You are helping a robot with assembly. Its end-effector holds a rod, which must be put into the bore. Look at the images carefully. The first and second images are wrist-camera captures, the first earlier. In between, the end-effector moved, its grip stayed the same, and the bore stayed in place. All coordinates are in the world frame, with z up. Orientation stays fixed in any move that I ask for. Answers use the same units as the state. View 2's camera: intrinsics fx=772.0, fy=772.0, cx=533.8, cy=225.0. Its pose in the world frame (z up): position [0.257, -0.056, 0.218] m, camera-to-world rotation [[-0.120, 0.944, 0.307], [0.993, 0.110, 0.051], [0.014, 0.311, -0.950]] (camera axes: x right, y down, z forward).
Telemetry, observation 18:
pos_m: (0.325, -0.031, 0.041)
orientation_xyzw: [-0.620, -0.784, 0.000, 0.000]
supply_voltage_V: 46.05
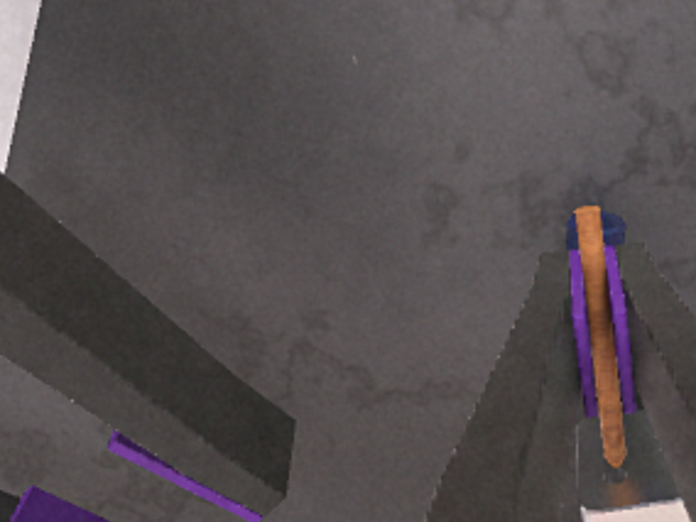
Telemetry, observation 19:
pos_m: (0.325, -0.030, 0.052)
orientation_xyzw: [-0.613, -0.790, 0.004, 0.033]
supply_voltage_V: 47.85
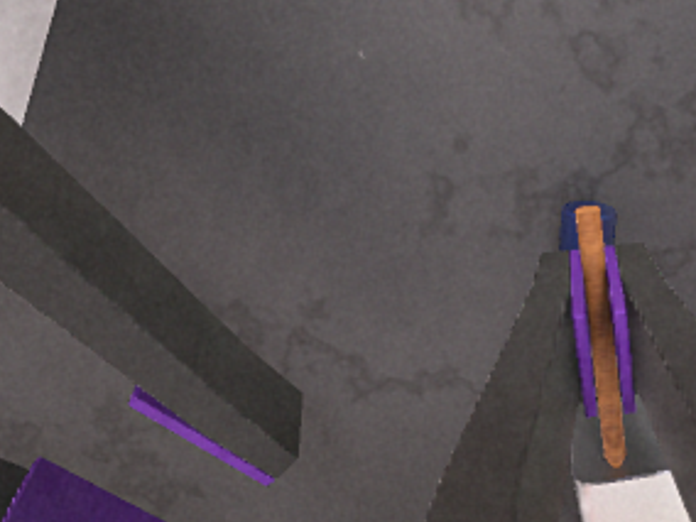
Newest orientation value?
[-0.613, -0.790, 0.004, 0.033]
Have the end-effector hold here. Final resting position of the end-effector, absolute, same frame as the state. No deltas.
(0.325, -0.030, 0.052)
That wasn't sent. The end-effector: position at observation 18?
(0.325, -0.031, 0.041)
